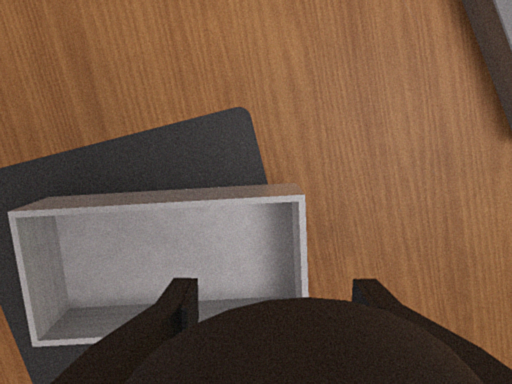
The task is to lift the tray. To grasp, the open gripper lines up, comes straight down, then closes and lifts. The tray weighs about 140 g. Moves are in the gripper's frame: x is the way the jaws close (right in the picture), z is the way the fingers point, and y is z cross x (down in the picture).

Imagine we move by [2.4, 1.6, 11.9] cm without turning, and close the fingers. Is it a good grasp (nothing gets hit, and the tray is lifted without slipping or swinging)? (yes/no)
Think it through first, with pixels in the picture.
Open fingertips: [254, 243] and [339, 243]
Their height above the table: 1.5 cm
Way in: clear.
The fingers overlap it by 3.3 cm from their tips.
Width at the pads: 0.4 cm
Once gripped, the pads press on it head-on.
Weight: about 140 g
Center of mass: [173, 256], 9.2 cm horizontally from the middle of where it's gripped
The pads can hold that.
Answer: yes

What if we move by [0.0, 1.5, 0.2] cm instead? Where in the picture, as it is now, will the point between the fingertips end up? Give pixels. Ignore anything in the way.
[274, 329]

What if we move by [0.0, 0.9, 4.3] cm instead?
[269, 275]
